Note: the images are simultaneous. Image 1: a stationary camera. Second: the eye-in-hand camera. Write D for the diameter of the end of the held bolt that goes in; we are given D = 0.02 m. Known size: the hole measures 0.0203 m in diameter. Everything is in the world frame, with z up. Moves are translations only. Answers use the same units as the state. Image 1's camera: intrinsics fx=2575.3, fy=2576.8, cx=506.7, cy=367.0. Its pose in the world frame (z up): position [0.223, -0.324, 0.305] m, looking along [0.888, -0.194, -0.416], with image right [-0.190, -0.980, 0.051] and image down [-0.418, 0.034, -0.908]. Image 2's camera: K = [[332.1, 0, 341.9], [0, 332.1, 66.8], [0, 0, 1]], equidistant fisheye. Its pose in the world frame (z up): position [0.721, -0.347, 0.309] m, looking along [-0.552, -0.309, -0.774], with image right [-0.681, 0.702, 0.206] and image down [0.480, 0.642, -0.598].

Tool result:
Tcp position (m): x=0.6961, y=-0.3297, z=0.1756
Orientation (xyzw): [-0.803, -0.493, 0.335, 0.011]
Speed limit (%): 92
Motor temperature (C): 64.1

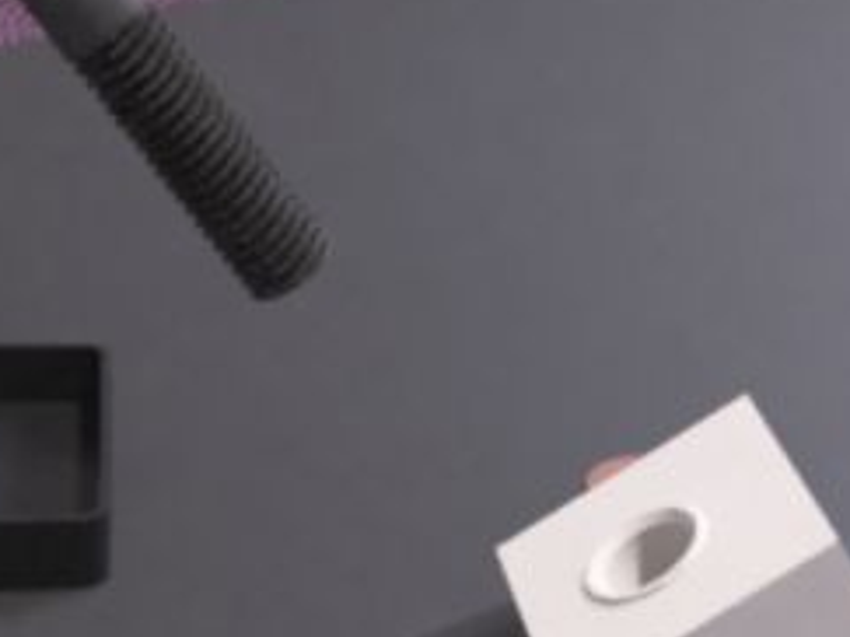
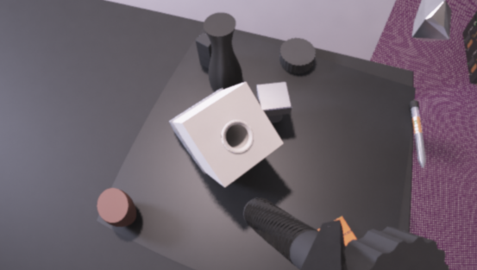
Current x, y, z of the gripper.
x=0.6961, y=-0.3297, z=0.1756
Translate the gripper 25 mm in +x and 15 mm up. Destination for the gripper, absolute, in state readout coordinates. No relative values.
x=0.7211, y=-0.3297, z=0.1906
